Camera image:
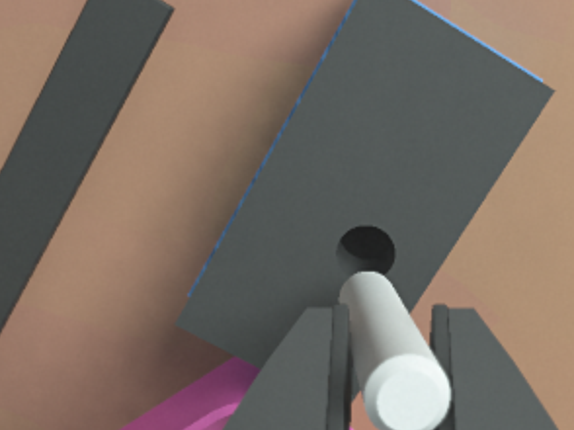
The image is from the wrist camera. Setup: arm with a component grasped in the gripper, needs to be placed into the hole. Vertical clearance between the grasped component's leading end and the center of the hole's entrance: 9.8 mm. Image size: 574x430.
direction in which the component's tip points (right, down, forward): [-0.13, -0.12, 0.98]
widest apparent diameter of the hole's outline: 59 px
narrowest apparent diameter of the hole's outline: 56 px
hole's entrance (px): (365,253)
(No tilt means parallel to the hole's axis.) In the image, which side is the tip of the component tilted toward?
Left
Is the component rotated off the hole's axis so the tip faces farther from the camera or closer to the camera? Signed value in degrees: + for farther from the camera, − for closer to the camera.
9
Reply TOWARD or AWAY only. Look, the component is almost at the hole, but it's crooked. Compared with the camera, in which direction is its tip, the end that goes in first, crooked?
AWAY
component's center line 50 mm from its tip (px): (402,385)
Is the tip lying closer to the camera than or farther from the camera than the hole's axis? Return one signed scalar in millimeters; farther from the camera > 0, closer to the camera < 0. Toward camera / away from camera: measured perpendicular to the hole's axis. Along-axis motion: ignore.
5.8
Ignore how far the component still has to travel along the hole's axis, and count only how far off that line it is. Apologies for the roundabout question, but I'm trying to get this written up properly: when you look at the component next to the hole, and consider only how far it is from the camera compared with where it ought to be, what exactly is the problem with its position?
It's too far from the camera
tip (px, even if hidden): (366,297)
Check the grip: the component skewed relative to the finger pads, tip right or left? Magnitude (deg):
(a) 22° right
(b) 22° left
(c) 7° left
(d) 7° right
c
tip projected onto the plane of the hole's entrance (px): (366,279)
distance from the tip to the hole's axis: 5.8 mm
